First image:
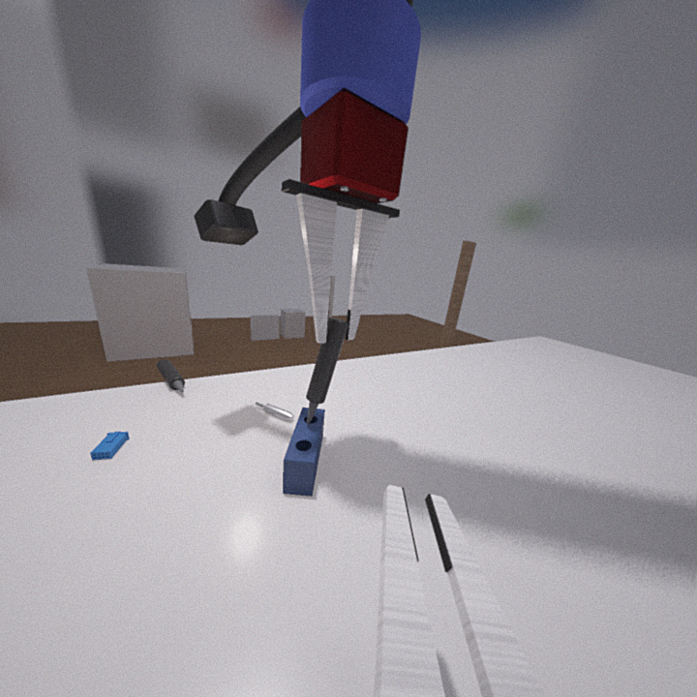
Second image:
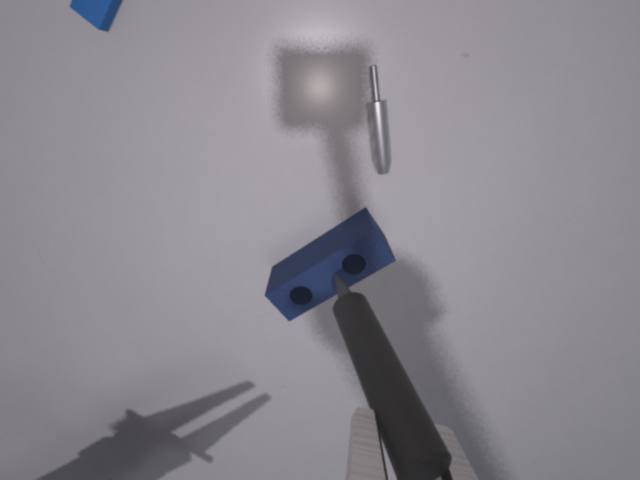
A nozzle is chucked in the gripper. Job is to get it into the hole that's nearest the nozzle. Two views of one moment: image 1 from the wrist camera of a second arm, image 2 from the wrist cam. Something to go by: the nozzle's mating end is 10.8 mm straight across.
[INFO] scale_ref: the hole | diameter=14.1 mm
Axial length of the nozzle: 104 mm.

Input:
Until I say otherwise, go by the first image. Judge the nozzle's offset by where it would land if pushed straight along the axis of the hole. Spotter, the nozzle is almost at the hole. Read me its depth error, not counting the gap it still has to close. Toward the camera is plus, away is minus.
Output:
+11.7 mm
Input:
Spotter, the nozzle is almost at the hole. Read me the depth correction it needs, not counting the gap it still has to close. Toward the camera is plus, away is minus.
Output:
-11.7 mm
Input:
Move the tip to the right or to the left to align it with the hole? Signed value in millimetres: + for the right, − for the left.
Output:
2.7
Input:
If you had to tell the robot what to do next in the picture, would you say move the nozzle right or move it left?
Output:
I'd say move it right.
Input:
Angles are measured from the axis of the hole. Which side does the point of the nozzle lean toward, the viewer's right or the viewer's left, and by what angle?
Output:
The viewer's left, 12°
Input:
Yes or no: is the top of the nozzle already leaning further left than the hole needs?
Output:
no
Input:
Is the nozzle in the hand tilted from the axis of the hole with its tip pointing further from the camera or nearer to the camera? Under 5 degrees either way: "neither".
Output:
Nearer
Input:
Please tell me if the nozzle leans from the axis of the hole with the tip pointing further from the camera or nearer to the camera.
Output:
Nearer
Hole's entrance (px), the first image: [310, 419]
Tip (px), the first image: [307, 424]
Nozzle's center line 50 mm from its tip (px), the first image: [322, 376]
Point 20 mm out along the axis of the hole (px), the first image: [311, 401]
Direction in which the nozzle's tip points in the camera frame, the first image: [-0.29, 0.94, 0.18]
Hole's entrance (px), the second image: [353, 264]
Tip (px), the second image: [335, 275]
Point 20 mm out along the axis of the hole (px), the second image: [357, 283]
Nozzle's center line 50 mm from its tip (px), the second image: [365, 340]
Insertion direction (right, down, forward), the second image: [0.00, -0.43, 0.90]
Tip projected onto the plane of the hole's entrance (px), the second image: [335, 273]
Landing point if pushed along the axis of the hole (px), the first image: [307, 426]
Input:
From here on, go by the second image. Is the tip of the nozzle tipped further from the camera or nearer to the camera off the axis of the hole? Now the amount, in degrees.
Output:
Nearer, 7 degrees
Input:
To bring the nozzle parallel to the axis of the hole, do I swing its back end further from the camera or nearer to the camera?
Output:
Nearer
